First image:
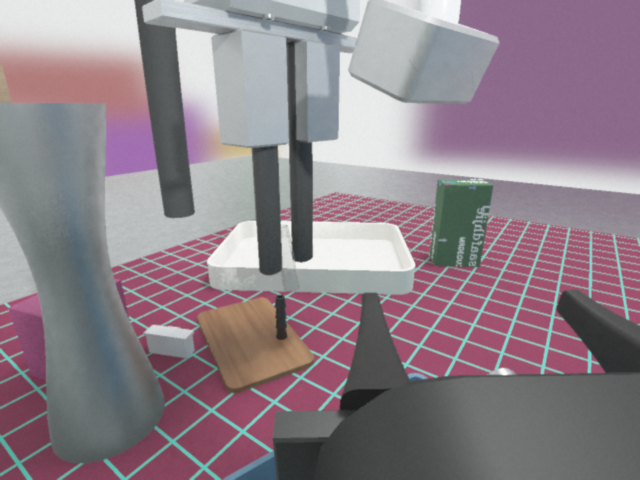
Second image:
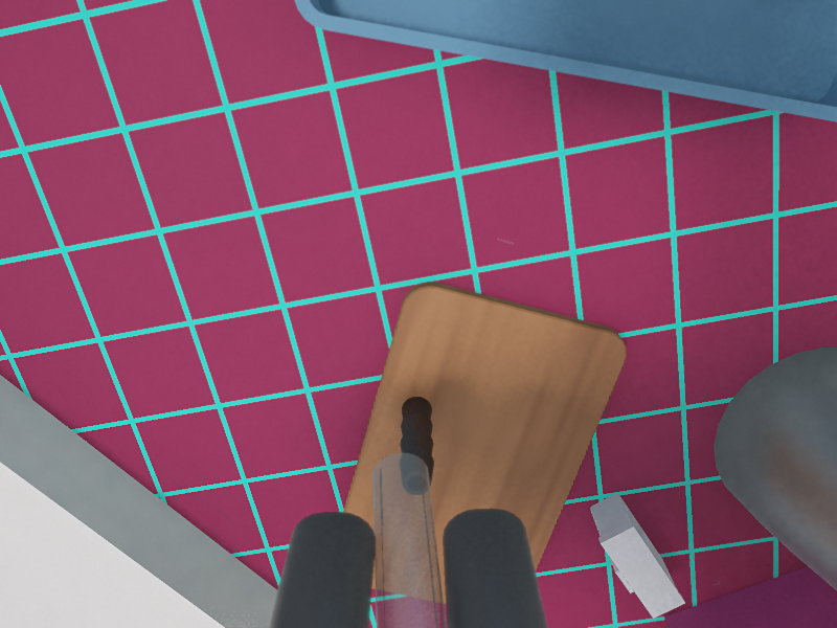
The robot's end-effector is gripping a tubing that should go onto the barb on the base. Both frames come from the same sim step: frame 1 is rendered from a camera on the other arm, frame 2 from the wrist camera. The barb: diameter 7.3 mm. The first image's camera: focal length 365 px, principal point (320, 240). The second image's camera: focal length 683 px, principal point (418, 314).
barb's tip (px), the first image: (280, 296)
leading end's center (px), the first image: (292, 288)
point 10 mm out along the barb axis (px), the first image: (279, 282)
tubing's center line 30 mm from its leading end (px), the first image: (282, 241)
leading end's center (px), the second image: (400, 472)
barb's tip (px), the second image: (416, 483)
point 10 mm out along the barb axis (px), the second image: (416, 515)
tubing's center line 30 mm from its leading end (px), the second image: (410, 619)
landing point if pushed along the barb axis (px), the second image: (401, 447)
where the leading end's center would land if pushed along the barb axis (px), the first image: (292, 299)

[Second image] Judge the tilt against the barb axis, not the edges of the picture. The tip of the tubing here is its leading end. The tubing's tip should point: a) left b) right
b

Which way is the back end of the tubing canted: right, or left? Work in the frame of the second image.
It's canted right.

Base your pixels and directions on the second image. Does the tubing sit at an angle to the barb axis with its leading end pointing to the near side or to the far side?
near side

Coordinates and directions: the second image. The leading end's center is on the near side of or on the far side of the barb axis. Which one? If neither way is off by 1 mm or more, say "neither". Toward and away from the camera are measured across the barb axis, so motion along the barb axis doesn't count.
near side

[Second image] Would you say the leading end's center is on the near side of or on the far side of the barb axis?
near side

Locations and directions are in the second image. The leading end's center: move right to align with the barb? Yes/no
yes

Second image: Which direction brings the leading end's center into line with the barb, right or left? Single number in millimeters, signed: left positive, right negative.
-3.2
